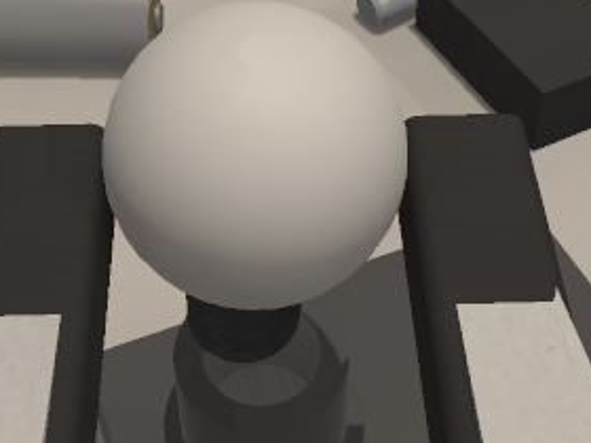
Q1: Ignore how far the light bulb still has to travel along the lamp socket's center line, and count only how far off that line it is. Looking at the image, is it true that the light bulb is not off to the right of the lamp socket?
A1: Yes
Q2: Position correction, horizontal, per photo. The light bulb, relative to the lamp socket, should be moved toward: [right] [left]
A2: Right
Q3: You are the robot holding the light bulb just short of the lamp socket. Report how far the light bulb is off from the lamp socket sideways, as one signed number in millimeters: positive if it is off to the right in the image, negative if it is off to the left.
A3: -2 mm
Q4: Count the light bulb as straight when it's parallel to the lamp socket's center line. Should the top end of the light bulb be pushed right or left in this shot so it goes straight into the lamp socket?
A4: Left.
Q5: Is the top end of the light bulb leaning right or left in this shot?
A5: Right.
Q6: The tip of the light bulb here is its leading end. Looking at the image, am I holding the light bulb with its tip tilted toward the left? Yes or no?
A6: Yes
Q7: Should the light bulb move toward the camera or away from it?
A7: toward
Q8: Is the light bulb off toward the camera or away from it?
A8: away
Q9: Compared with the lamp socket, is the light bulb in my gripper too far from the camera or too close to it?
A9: It's too far from the camera.
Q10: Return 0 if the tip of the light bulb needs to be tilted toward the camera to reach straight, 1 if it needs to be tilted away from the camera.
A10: 0
